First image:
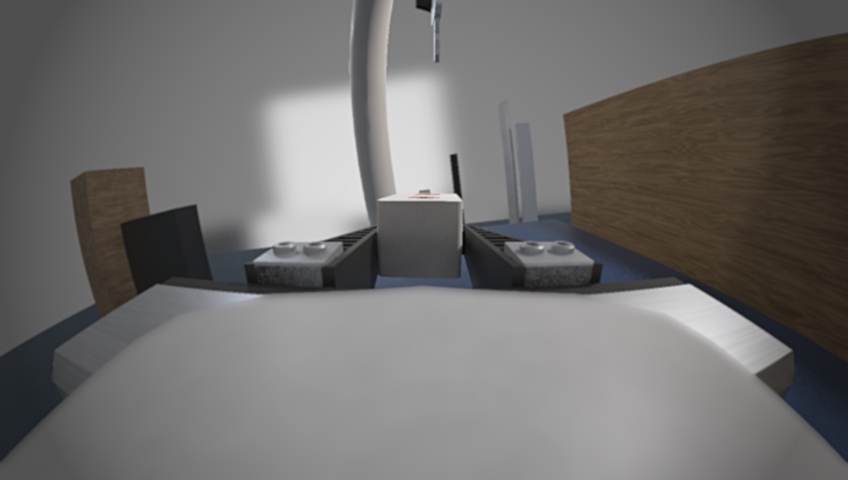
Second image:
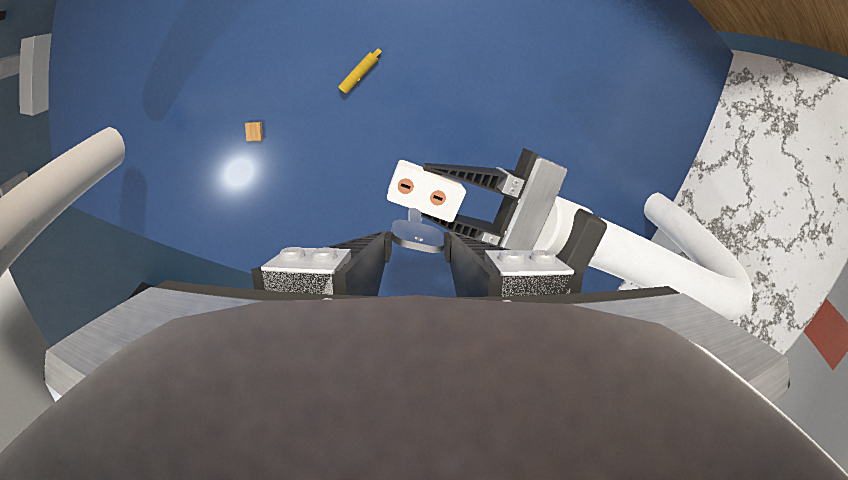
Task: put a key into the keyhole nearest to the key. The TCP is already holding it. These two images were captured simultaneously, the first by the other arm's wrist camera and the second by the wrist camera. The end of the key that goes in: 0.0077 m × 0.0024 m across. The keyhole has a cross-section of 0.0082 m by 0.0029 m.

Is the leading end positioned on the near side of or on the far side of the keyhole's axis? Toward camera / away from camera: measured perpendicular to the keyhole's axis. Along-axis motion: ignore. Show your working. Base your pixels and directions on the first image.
The first image: leading end at x=436, y=61, keyhole at x=427, y=194
The second image: leading end at x=414, y=209, keyhole at x=405, y=186
Let g be the gap along the axis, d the offset away from the first image's camera, and s the offset to the right in the first image
s ≈ 4.7 mm
In the first image it looks 69.2 mm out along the axis: 1.0 g + 0.04 d = 69.2
In the second image it looks 5.2 mm across the axis (right is positive): -0.94 d + 0.34 s = 5.2
Solving: g = 69.4 mm, d = -3.8 mm
So: Near side
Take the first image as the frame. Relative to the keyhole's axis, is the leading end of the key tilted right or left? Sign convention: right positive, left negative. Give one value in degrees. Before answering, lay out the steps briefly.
Leading end at x=436, y=61
30 mm back along its center line: x=436, y=13
If it were straight, that would be at x=436, y=13
The difference has a component of 0.0 px left
At about 1.88 px/mm, that's 0.0 / 1.88 = 0.0 mm
Its rear end leans asin(0.0 / 30) = 0° that way
So: 0
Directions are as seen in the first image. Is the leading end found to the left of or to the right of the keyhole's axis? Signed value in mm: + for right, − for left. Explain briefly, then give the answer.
Leading end at x=436, y=61, keyhole at x=427, y=194
Gap along the axis ≈ 69.4 mm
Pushed straight in, it lands at x=436, y=194
Its miss has a component of 9.3 px right
Scale that way ≈ 1.98 px/mm
Offset = 9.3 / 1.98 = 4.7 mm
So: +4.7
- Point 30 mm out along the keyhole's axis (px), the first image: x=427, y=136
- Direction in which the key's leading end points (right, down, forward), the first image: [0.00, 0.98, 0.17]
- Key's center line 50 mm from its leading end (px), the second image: x=418, y=245
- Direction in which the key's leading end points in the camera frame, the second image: [-0.06, -0.40, 0.91]
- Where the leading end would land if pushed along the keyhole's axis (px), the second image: x=411, y=182
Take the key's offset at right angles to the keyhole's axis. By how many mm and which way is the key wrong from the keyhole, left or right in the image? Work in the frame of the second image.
5.2 mm right
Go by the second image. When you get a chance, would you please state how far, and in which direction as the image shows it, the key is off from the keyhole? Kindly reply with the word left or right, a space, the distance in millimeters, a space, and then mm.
right 5.2 mm
